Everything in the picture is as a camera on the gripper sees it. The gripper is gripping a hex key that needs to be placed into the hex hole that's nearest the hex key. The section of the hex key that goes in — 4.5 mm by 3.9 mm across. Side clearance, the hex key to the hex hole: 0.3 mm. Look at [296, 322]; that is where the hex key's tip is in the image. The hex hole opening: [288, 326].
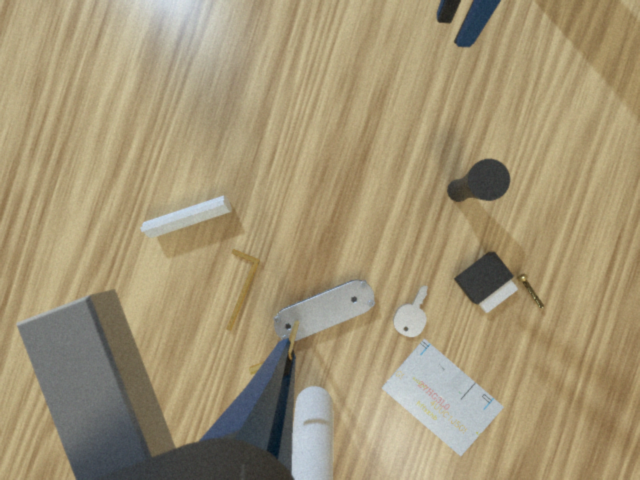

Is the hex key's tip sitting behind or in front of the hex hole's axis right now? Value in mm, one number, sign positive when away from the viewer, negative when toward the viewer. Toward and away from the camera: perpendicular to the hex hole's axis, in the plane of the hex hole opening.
-7

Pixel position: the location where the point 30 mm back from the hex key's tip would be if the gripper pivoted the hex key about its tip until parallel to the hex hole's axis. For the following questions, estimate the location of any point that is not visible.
[292, 336]

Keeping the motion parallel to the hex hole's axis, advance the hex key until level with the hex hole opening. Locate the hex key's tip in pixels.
[297, 321]

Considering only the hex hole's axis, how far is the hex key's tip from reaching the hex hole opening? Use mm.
4 mm

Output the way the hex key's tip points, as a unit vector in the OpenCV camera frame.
[0.01, 0.00, 1.00]

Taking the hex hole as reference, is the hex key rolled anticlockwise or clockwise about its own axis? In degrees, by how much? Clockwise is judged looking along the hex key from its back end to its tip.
Hard to tell from this view: probably between 28.0° clockwise and 14.0° anticlockwise. A closer look or another angle would help.

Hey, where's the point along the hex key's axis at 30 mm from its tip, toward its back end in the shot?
[292, 336]

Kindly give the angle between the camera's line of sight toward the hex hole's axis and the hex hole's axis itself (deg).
19.7°
